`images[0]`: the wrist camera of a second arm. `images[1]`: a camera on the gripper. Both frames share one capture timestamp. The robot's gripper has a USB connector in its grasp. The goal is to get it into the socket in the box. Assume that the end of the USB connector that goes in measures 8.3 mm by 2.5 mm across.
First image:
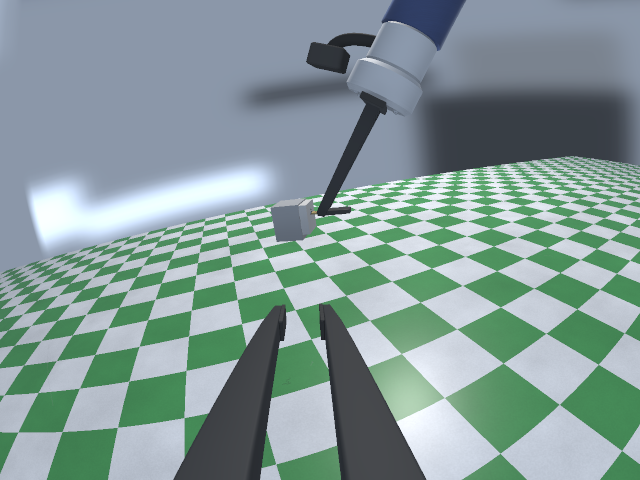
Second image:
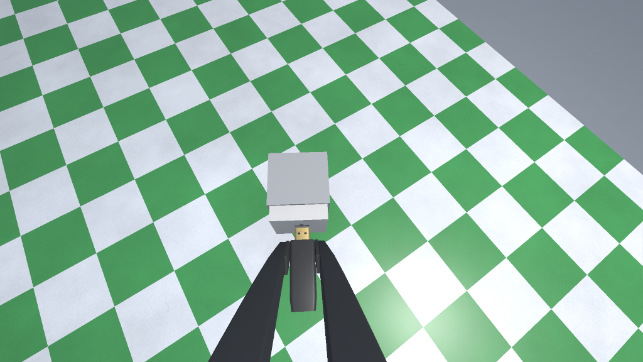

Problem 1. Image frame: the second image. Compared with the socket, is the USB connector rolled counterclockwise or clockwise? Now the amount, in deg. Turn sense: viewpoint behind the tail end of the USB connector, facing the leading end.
Can't tell exactly from this view: probably between 27° clockwise and 5° counterclockwise. I'd look again from closer, or from another side.
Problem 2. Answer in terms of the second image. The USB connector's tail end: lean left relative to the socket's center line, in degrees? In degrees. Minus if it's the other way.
0
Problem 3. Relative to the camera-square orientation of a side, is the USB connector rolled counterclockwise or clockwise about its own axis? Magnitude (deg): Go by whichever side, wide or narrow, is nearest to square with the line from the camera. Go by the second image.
Can't tell exactly from this view: somewhere between 17° clockwise and 15° counterclockwise. I'd look again from closer, or from another side.
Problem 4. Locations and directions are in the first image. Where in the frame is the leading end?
[312, 212]
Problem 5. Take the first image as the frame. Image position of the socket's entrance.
[311, 213]
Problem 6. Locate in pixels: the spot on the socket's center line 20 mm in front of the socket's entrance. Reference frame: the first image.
[329, 211]
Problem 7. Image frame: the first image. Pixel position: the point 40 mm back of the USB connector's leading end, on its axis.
[348, 210]
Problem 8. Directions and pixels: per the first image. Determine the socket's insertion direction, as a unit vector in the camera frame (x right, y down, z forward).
[-0.97, 0.06, 0.23]
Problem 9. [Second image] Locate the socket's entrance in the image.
[302, 225]
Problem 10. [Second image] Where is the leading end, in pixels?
[302, 227]
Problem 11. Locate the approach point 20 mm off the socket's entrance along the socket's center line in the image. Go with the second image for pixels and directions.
[302, 262]
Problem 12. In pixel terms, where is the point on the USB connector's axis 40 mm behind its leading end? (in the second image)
[303, 306]
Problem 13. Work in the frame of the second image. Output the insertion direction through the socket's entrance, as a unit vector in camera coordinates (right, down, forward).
[-0.04, -0.92, 0.38]
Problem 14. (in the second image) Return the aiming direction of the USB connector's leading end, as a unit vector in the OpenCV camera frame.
[-0.05, -0.92, 0.38]
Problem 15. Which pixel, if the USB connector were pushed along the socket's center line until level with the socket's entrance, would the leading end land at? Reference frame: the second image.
[302, 225]
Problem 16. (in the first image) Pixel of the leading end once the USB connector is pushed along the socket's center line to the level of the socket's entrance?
[311, 213]
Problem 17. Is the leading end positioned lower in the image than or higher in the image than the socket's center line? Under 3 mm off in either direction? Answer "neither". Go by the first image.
neither
